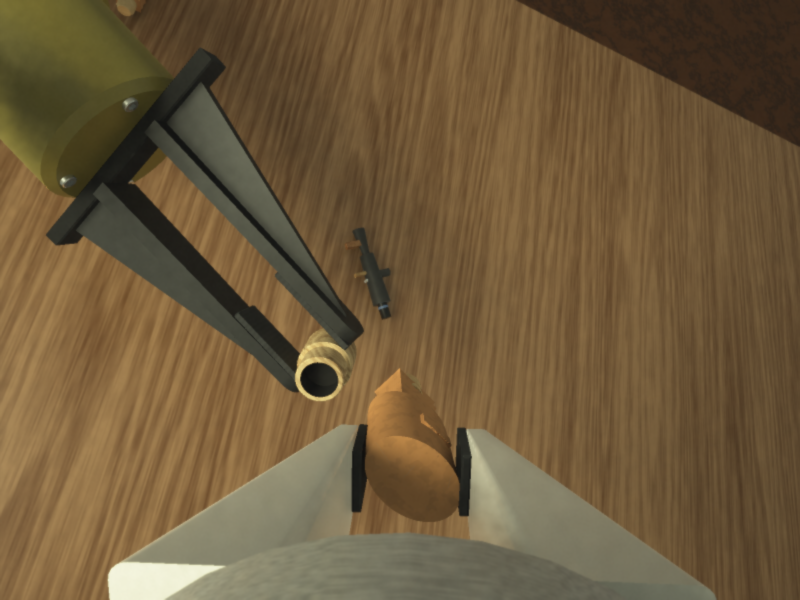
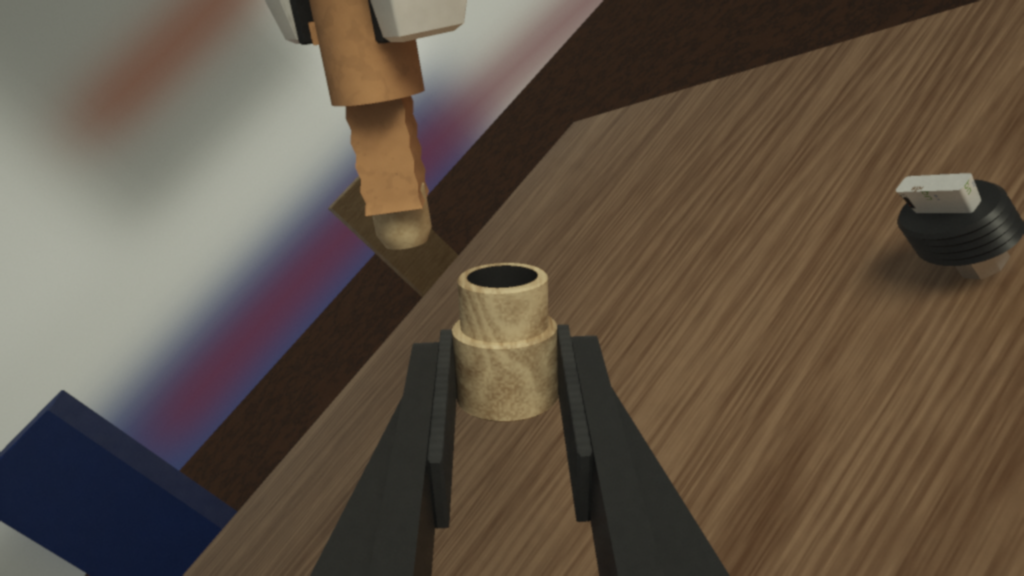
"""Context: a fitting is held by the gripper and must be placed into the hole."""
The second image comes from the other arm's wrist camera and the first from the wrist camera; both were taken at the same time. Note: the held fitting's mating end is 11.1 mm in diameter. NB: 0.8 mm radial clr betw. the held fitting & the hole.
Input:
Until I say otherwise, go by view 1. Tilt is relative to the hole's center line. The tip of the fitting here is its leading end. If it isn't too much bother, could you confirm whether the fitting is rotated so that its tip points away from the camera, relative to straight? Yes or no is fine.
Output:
Yes
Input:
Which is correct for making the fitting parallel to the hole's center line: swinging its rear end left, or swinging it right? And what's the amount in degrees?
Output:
left, 3°
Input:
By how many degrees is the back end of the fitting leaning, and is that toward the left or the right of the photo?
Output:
3°, toward the right.
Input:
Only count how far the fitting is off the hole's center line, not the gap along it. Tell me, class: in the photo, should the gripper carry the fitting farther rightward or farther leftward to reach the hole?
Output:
It should carry it farther leftward.
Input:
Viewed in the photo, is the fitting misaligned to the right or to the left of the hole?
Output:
Right
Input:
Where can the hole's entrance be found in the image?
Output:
[319, 380]
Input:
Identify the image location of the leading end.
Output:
[403, 386]
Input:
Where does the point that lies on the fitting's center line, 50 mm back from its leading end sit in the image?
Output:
[412, 472]
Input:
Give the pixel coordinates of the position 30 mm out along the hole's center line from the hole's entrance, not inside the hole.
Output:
[298, 429]
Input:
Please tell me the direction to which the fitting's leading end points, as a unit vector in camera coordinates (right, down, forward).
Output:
[-0.04, -0.23, 0.97]
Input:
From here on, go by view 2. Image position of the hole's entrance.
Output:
[502, 276]
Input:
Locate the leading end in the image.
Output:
[406, 243]
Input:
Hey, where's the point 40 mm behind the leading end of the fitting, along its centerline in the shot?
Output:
[367, 34]
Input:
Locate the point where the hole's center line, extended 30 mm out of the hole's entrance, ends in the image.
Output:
[495, 101]
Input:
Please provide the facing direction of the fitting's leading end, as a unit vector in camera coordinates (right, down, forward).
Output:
[0.13, 0.93, 0.33]
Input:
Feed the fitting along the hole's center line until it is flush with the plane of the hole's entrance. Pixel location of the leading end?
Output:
[406, 248]
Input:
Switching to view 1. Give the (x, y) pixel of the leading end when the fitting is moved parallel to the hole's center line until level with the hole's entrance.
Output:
[403, 384]
